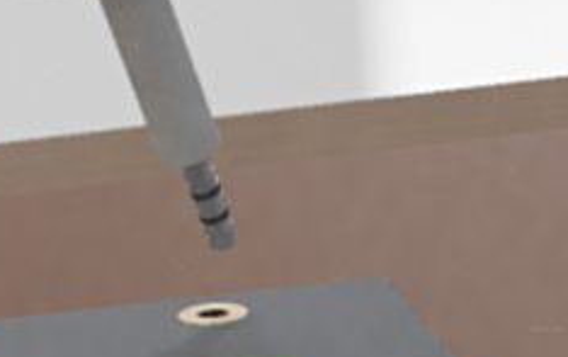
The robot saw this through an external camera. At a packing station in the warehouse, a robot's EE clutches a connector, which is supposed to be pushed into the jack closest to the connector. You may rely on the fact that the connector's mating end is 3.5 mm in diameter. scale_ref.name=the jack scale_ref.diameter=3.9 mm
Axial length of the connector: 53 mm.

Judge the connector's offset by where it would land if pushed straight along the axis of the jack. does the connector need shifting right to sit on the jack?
no
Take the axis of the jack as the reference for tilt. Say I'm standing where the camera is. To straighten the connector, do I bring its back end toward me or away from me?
Away
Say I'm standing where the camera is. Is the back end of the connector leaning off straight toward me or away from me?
Toward
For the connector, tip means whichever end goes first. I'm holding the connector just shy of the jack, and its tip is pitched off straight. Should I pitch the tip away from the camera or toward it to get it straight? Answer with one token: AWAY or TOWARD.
TOWARD
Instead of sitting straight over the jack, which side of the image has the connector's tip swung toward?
Right
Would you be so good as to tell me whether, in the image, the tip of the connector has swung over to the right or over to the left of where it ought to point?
It has swung 13.2° over to the right.
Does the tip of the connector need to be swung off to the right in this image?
No.
